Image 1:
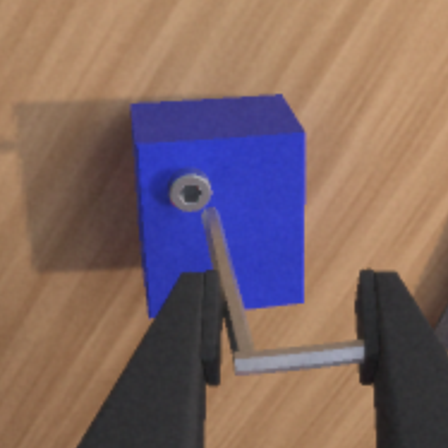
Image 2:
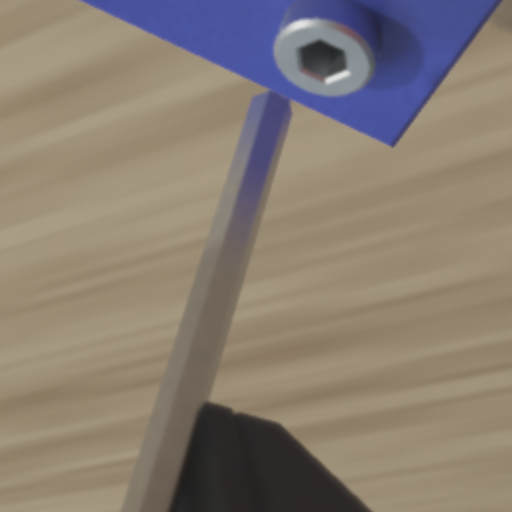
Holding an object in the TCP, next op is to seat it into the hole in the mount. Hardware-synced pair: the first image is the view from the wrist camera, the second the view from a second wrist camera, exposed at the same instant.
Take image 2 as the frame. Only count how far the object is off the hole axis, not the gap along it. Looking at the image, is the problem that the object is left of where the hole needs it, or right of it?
It's left of it.
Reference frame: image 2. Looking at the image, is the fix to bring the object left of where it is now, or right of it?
The fix is to bring it right.
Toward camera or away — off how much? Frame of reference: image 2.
1.1 mm toward the camera.
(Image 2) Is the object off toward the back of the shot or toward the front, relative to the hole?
Toward the front
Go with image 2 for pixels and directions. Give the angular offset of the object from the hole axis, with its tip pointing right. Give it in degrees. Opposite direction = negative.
-2
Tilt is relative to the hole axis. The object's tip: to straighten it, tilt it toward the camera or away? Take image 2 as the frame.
Away, by 2°.
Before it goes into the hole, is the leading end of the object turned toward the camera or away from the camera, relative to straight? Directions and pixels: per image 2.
toward
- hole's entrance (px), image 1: (190, 194)
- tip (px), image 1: (210, 214)
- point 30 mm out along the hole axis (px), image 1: (212, 276)
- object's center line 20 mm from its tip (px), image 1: (222, 267)
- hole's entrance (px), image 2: (322, 61)
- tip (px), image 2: (272, 103)
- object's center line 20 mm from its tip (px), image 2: (211, 306)
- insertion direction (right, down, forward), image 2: [0.33, -0.66, 0.68]
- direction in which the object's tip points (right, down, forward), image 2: [0.31, -0.69, 0.65]
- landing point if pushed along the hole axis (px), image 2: (294, 41)
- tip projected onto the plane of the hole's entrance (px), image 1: (205, 196)
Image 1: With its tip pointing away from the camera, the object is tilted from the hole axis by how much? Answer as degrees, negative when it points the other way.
+2
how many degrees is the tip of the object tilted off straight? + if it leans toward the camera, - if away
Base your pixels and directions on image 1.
-2°
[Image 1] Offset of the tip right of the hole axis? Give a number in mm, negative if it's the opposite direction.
+2.6
